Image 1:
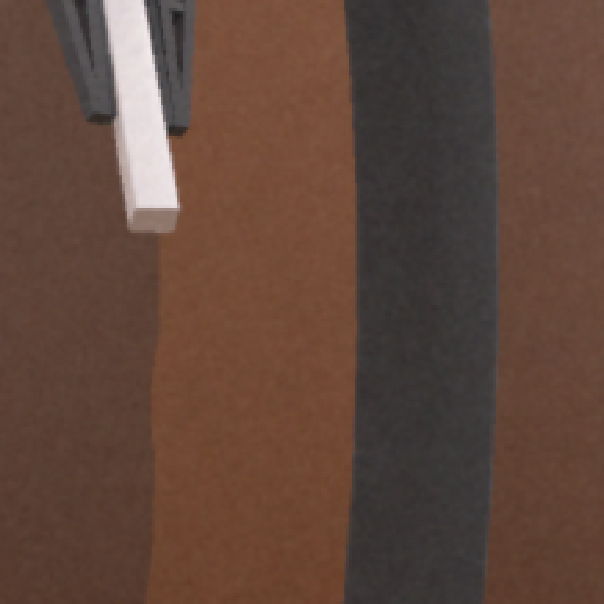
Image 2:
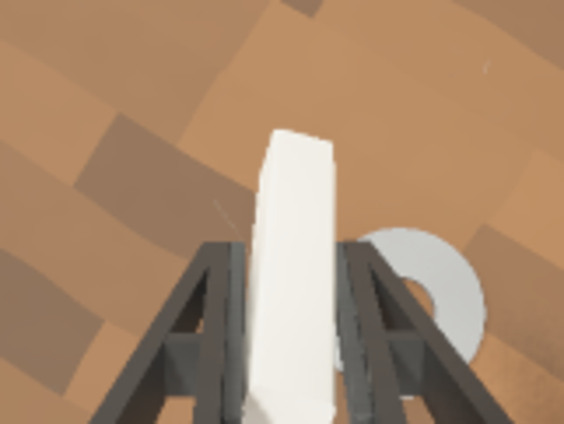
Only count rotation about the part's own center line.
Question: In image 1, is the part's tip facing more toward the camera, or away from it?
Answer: toward
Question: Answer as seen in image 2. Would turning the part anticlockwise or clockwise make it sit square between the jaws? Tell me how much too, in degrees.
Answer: anticlockwise, 16°
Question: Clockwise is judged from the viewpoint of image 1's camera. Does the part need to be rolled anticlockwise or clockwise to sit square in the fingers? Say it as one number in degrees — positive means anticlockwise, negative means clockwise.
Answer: -16
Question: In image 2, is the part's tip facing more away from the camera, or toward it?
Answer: away
